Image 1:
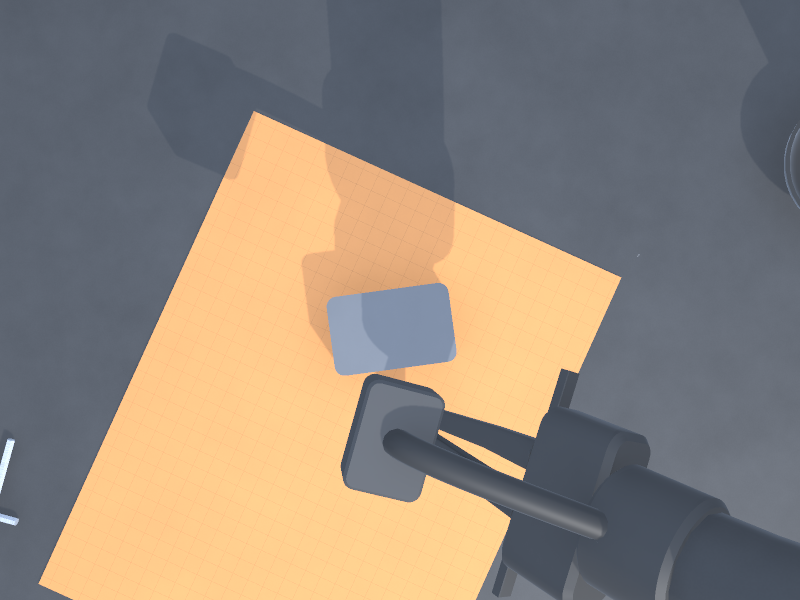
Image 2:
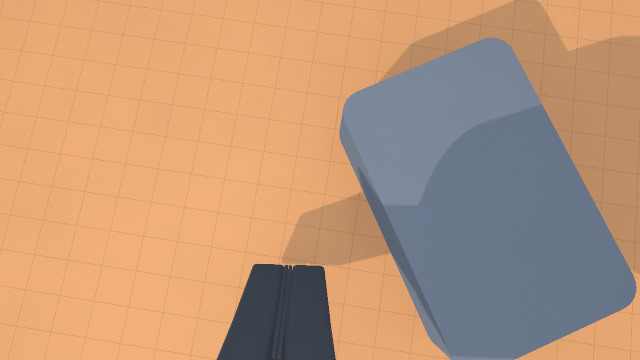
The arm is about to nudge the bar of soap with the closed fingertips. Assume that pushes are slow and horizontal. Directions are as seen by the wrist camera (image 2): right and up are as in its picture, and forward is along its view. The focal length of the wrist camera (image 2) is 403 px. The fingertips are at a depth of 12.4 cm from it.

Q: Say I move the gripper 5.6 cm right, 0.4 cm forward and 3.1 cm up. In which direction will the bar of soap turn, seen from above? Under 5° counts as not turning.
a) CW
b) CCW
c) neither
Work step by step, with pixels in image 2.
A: The push goes from (288, 278) to (465, 177).
In image 2, it goes mostly right.
The center of mass is at (468, 200).
The push's line passes above the center of mass.
Pushing right, above the center of mass, turns it clockwise.
Answer: a
